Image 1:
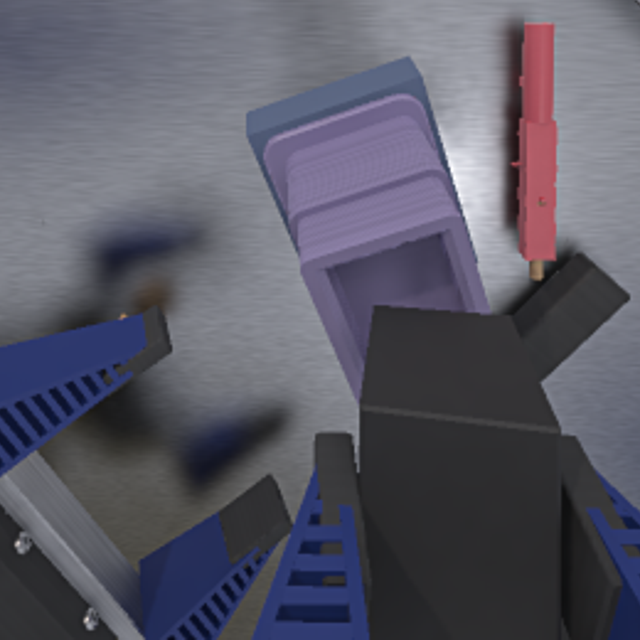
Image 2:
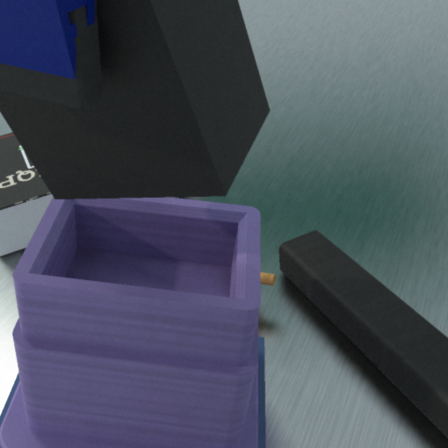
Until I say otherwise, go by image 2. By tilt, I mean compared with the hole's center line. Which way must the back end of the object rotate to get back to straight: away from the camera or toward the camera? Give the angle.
Away from the camera, 3°

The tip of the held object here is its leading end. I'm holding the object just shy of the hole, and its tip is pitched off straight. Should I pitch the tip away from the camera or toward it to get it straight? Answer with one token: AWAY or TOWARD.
TOWARD

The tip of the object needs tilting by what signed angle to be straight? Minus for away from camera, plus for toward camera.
+3°

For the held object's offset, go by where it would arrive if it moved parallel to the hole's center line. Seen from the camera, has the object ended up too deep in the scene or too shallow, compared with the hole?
Too deep

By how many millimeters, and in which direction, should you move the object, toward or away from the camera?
0.7 mm toward the camera

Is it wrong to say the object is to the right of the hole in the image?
No

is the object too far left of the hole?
no

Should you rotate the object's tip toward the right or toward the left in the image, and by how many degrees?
Toward the left, 24°

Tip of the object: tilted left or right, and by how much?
Right by 24°

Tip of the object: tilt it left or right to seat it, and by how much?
Left by 24°

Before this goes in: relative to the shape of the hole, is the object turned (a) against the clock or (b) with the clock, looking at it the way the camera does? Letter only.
b

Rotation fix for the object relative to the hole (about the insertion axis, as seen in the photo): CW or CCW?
CCW

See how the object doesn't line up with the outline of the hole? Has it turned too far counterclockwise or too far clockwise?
clockwise
